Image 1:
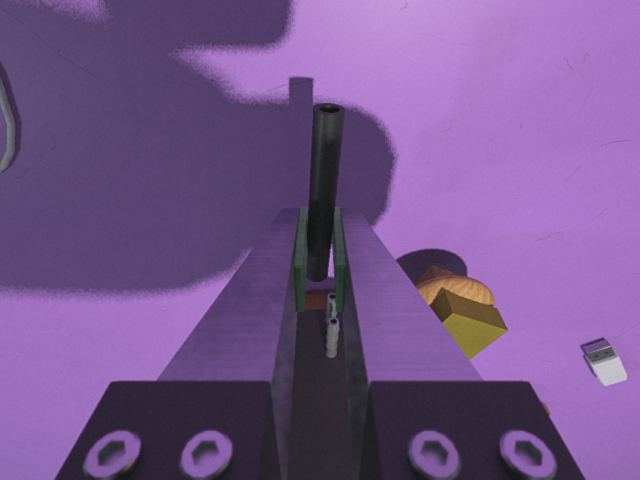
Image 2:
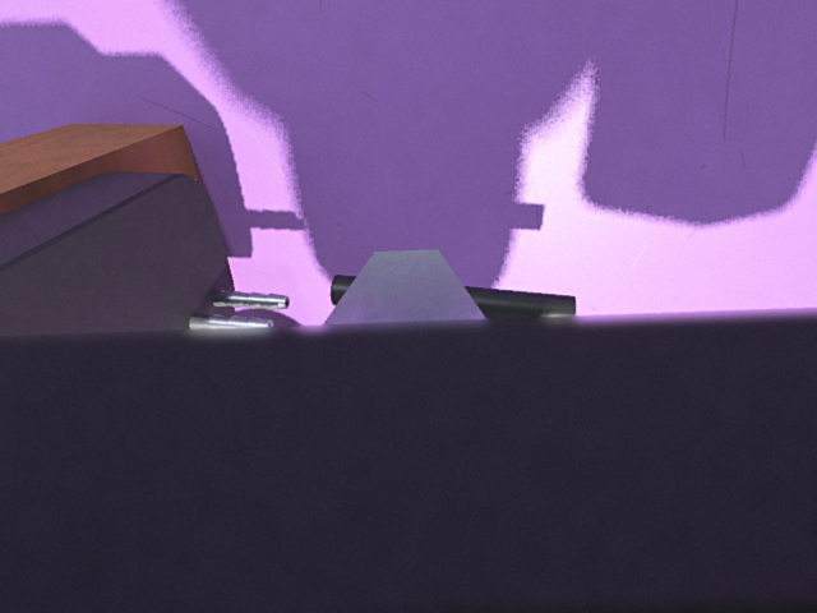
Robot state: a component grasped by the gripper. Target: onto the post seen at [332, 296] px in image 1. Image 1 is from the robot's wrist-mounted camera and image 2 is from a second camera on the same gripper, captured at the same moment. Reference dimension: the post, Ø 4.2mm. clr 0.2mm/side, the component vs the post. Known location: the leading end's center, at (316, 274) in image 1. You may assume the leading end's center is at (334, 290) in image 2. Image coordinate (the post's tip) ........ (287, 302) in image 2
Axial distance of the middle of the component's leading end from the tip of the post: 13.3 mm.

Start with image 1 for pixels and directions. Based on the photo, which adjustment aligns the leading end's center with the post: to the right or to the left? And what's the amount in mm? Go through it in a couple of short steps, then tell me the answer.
Leading end at (316, 274), post at (332, 296)
Gap along the axis ≈ 13.3 mm
Pushed straight on, it lands at (315, 301)
Its miss has a component of 16.3 px to the left
Scale that way ≈ 2.91 px/mm
Offset = 16.3 / 2.91 = 5.6 mm
So: 5.6 mm right
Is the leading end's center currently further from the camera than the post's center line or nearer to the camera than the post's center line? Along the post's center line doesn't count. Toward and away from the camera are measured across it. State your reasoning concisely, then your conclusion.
Image 1: leading end at (316, 274), post at (332, 296)
Image 2: leading end at (334, 290), post at (287, 302)
Let g be the gap along the axis, d the offset away from image 1's camera, and s the offset to the right in image 1
s ≈ -5.6 mm
In image 1 it looks 6.5 mm out along the axis: 0.66 g + 0.75 d + 0.03 s = 6.5
In image 2 it looks 10.3 mm out along the axis: 0.93 g + 0.33 d + 0.19 s = 10.3
Solving: g = 13.2 mm, d = -2.7 mm
So: nearer
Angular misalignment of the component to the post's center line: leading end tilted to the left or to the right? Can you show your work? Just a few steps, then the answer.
Leading end at (316, 274)
50 mm back along its center line: (328, 120)
If it were straight, that would be at (321, 119)
The difference has a component of 7.5 px to the right
At about 4.42 px/mm, that's 7.5 / 4.42 = 1.7 mm
Its back end leans asin(1.7 / 50) = 2° that way, so its leading end points to the left
So: left
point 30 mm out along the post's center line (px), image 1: (337, 228)
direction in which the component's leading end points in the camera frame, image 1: [-0.06, 0.76, 0.65]
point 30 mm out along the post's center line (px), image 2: (409, 310)
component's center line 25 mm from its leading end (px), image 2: (443, 300)
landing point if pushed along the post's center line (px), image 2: (279, 286)
